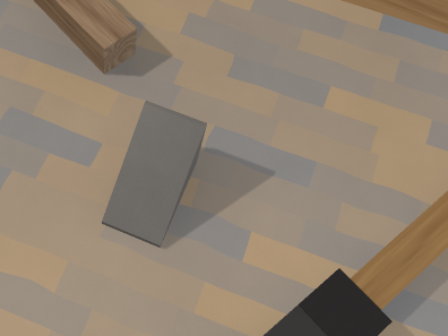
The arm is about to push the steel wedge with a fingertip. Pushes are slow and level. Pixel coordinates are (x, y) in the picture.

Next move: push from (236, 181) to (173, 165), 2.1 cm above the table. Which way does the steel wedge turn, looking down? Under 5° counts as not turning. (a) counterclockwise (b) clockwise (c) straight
c
